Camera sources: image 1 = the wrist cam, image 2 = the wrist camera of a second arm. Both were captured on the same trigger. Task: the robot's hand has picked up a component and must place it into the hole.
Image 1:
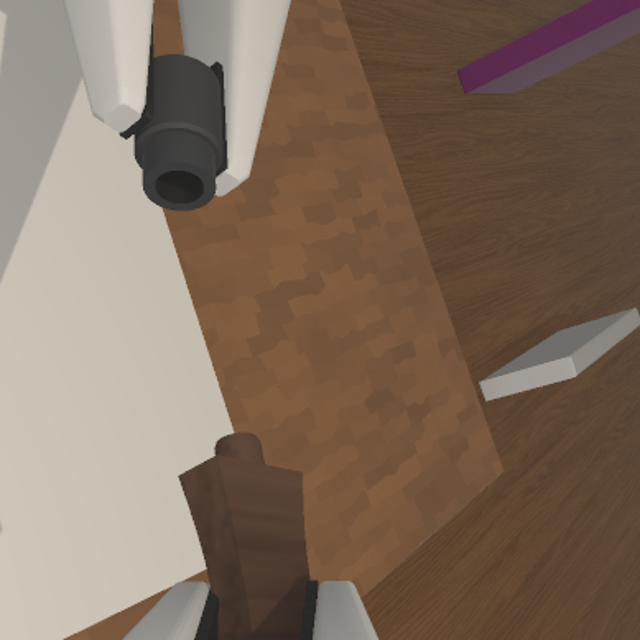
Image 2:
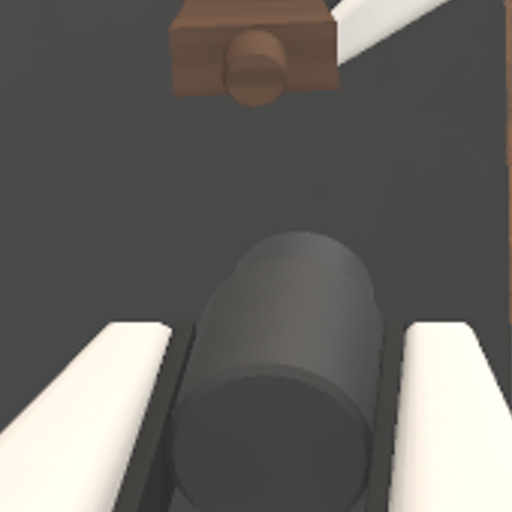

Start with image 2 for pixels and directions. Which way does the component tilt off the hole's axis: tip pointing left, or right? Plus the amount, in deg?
7.6 degrees right
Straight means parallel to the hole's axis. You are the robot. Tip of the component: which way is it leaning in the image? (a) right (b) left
a
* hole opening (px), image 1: (179, 187)
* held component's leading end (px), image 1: (236, 440)
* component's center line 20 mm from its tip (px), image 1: (257, 559)
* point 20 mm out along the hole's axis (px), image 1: (181, 282)
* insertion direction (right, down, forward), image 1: [-0.10, -0.91, 0.41]
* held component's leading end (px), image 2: (255, 80)
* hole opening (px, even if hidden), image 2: (302, 295)
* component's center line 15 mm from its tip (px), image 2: (254, 28)
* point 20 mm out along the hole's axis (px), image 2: (322, 194)
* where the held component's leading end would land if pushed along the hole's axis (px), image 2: (187, 283)
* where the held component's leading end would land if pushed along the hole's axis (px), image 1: (226, 210)
